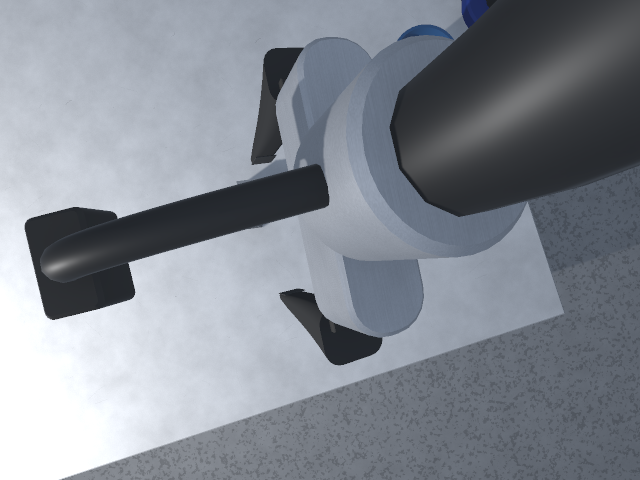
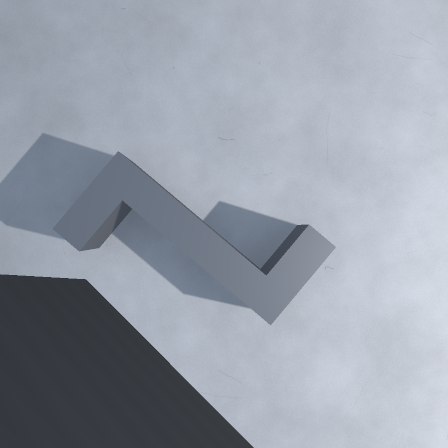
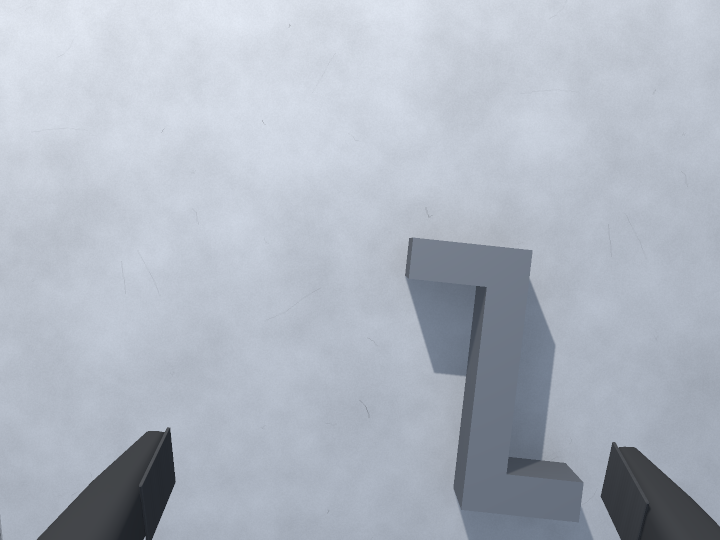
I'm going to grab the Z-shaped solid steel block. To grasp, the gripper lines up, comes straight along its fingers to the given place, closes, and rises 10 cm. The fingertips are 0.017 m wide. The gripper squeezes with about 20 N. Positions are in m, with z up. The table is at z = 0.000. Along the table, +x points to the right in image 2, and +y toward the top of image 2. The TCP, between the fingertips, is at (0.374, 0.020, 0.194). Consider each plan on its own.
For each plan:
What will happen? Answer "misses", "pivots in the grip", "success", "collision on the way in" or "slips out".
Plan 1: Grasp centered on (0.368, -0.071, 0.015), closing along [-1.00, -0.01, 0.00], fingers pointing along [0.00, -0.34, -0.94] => slips out
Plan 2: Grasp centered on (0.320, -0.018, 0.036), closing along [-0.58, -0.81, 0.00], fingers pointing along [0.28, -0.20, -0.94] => misses
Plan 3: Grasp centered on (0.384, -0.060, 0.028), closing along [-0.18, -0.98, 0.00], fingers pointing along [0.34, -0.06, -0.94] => slips out
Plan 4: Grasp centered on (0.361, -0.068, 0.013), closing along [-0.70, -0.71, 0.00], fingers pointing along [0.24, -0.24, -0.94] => collision on the way in
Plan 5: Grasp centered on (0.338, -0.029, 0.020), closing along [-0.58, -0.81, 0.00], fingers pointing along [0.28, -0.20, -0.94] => success
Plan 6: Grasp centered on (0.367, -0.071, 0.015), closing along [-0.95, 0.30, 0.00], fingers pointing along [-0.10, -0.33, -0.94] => slips out
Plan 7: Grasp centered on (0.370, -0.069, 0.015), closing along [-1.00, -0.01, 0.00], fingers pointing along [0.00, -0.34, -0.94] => slips out
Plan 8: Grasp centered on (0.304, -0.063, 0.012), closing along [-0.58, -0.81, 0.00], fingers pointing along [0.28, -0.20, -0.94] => collision on the way in
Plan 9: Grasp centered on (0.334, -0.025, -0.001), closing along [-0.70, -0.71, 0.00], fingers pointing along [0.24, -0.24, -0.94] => collision on the way in
